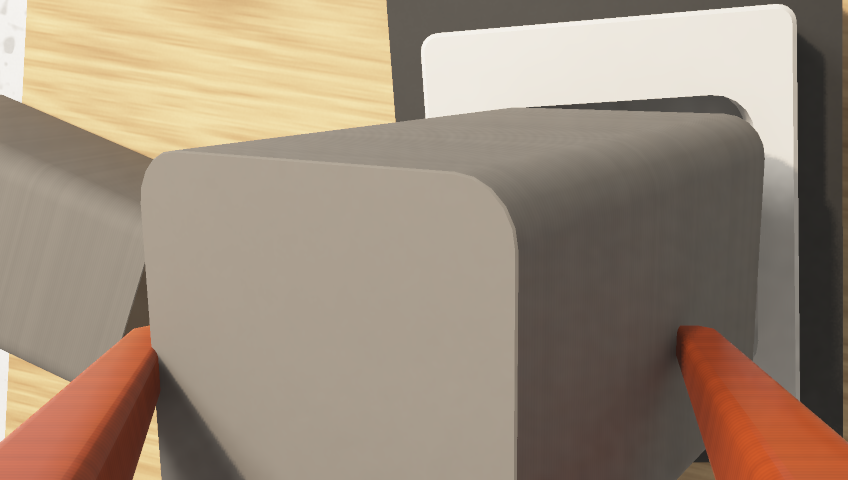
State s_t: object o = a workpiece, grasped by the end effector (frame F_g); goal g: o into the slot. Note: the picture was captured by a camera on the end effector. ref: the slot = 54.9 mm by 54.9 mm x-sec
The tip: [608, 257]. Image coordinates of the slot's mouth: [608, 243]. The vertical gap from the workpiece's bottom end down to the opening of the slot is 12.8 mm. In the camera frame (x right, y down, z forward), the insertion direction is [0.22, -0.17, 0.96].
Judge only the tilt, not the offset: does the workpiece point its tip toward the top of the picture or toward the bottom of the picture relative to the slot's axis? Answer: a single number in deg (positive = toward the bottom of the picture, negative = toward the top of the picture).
-2
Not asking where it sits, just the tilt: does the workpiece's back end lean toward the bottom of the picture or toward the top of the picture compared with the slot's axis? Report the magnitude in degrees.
2 deg down
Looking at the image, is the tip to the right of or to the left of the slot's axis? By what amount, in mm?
0.5 mm right
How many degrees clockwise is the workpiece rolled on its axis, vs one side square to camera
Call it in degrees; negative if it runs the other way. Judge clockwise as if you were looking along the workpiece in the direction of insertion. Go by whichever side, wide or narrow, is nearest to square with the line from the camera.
29
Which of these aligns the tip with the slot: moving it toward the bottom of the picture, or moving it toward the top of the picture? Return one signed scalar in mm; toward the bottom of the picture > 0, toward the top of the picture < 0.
-0.3
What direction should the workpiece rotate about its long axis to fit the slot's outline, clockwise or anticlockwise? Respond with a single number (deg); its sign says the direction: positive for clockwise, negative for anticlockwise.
-4
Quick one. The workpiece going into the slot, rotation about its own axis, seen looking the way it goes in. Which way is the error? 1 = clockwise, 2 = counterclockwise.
1
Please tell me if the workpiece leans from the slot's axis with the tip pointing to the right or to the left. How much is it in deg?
22 deg right
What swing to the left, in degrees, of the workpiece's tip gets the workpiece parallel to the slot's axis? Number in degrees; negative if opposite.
22
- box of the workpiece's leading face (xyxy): [482, 106, 767, 427]
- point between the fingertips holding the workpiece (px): [423, 335]
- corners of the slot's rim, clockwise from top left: [461, 111], [754, 92], [758, 379], [478, 379]
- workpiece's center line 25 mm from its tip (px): [544, 287]
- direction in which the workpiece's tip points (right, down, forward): [0.57, -0.17, 0.80]
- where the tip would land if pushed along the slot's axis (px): [610, 245]
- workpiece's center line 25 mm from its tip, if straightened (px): [602, 288]
